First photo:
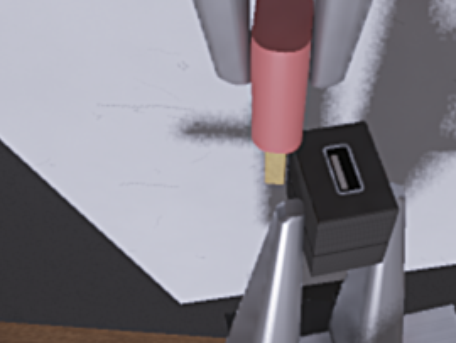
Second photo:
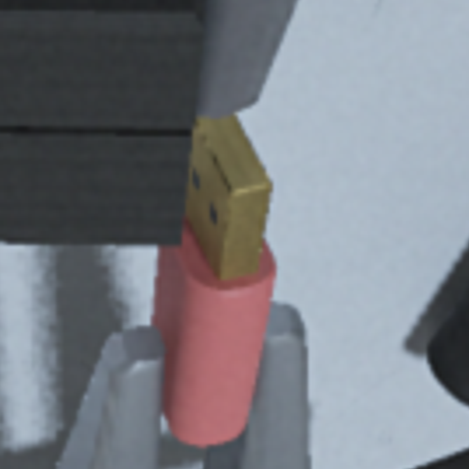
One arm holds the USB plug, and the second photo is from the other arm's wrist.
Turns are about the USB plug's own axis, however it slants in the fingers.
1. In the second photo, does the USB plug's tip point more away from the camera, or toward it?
Toward
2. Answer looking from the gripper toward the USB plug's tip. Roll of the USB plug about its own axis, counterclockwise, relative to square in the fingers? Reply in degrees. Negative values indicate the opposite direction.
-3
